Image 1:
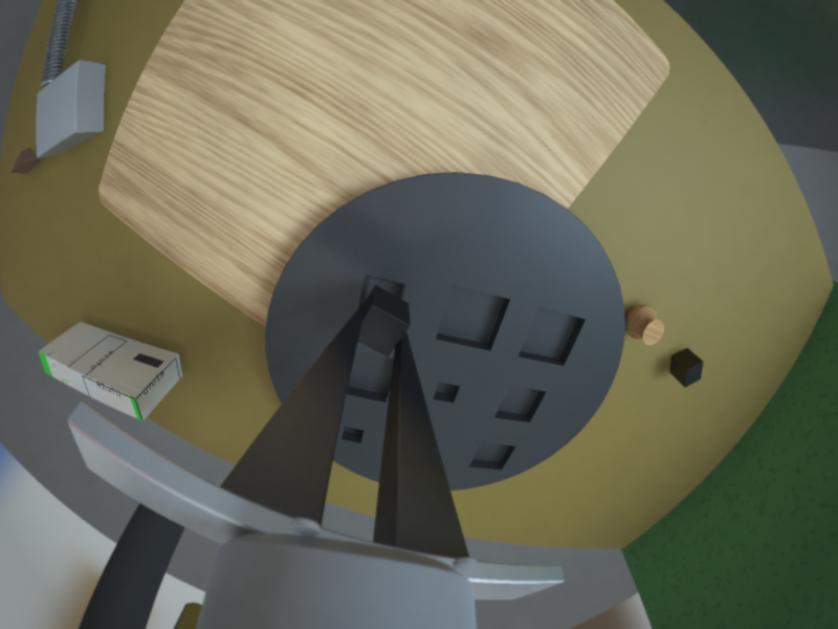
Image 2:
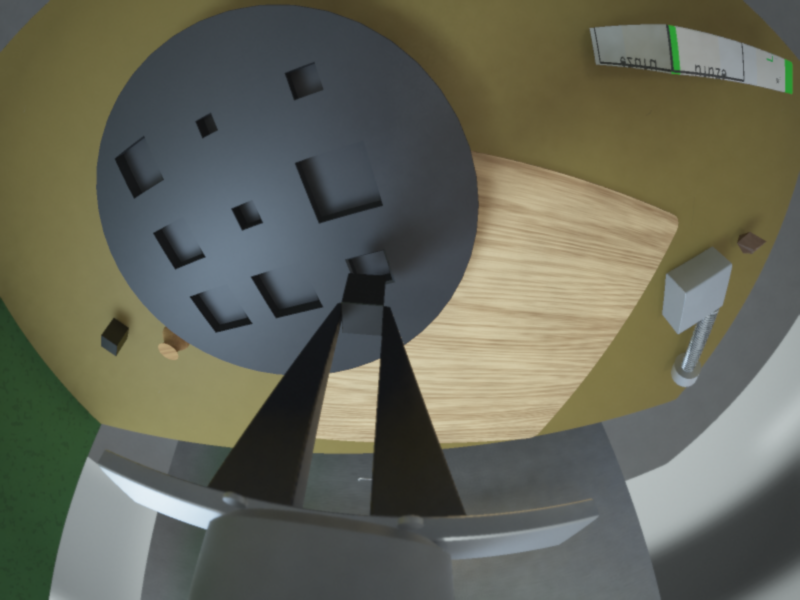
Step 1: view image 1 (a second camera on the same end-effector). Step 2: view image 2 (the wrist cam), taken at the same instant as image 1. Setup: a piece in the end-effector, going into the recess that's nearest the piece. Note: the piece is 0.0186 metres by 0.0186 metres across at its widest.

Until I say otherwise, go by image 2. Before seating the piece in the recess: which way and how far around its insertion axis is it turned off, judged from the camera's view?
clockwise 19°
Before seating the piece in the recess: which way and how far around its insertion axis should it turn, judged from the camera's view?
counterclockwise 19°
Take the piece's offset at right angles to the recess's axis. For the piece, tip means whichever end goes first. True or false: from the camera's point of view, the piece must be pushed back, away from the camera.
False
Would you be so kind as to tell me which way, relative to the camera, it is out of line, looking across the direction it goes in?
Away from the camera
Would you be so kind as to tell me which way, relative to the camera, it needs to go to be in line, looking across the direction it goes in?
Toward the camera
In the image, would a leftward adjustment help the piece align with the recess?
No
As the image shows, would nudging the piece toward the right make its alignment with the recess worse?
No
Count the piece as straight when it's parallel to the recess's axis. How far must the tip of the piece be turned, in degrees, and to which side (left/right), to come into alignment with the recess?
3 degrees, left
